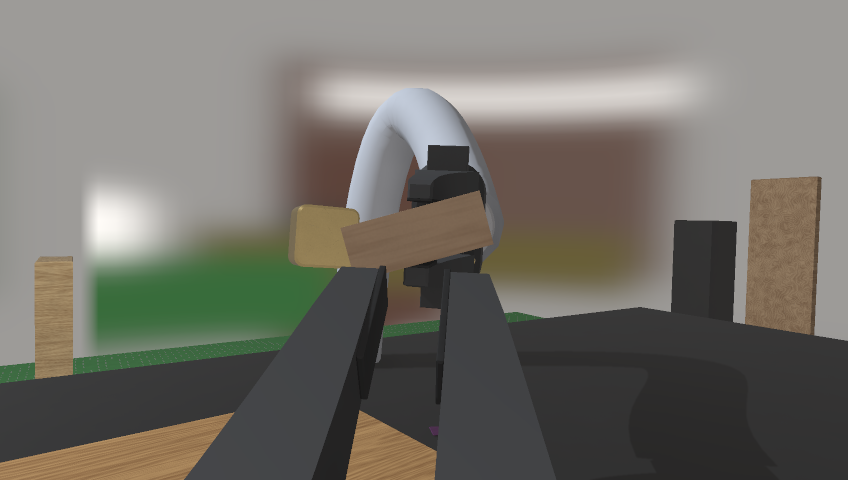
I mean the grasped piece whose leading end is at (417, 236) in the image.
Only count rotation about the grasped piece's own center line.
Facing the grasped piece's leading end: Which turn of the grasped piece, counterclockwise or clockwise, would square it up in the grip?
Clockwise
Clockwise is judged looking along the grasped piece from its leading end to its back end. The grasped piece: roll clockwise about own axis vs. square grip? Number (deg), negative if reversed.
-18
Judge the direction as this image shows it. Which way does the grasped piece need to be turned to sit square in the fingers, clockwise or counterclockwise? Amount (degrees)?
18° clockwise
